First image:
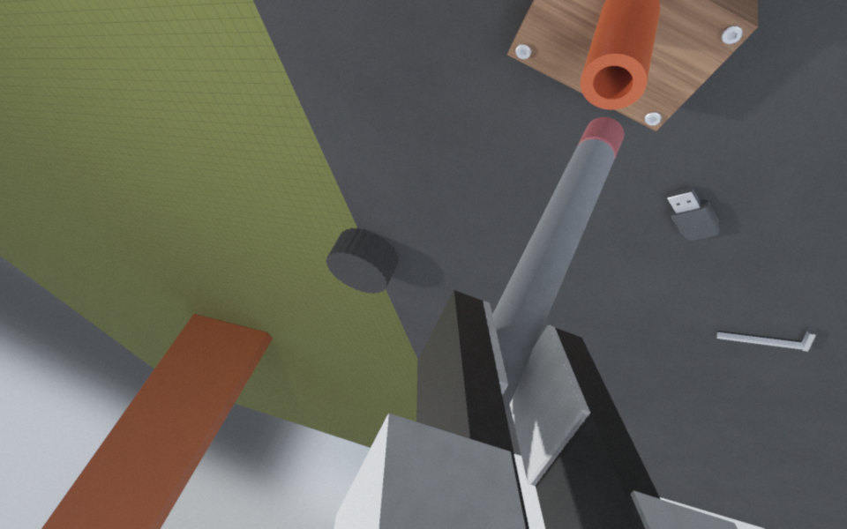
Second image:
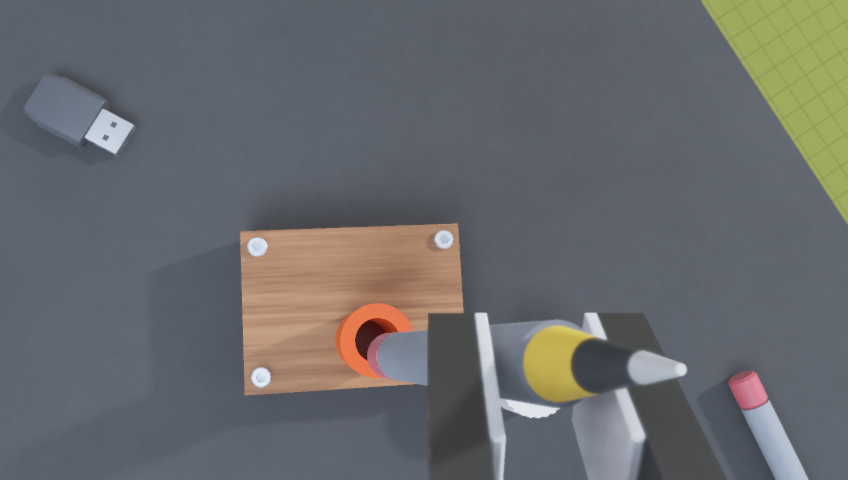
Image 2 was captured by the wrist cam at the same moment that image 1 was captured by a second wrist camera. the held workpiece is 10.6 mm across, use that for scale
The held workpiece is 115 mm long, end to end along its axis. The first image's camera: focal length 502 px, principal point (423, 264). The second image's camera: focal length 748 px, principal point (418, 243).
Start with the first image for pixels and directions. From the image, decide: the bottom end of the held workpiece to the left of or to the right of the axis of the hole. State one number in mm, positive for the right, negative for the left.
1.3
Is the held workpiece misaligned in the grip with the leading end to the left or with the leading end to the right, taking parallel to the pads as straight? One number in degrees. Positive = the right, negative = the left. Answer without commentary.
15
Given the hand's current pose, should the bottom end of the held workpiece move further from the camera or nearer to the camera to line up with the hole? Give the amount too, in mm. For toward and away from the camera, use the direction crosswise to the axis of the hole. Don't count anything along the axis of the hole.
further, 3.1 mm
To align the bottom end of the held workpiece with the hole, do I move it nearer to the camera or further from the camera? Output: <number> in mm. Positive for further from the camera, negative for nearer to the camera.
3.1
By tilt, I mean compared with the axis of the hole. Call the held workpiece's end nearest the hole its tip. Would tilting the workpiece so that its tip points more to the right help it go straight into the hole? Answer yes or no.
no
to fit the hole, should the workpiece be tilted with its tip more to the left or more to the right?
left
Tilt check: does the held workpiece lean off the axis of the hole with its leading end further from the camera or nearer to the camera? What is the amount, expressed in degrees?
further, 3°
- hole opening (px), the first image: (612, 82)
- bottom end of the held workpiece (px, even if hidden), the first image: (605, 131)
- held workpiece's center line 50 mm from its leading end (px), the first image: (548, 254)
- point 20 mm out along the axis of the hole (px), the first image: (603, 121)
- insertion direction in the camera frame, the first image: [0.34, -0.78, 0.53]
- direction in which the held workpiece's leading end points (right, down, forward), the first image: [0.46, -0.72, 0.53]
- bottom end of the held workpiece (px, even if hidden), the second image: (388, 355)
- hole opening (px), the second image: (377, 340)
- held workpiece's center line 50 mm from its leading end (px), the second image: (454, 358)
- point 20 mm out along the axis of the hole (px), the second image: (384, 340)
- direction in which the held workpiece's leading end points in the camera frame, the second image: [-0.27, 0.13, 0.95]
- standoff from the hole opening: 28.2 mm
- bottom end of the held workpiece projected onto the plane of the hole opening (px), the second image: (378, 353)
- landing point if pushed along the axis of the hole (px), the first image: (619, 74)
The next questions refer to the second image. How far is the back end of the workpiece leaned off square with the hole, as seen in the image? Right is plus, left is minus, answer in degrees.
7°
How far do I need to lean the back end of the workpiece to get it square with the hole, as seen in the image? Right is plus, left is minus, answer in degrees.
-7°
